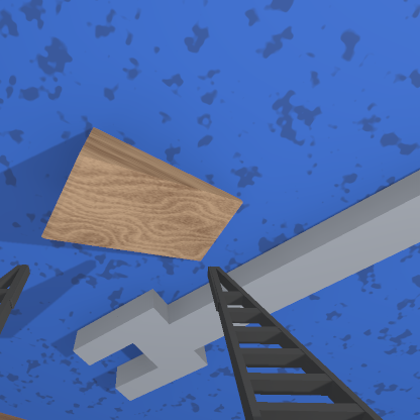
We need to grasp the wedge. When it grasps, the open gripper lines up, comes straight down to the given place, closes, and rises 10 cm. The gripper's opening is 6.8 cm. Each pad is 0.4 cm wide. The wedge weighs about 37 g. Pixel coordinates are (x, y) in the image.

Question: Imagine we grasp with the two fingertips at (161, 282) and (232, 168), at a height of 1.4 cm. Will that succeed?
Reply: No.
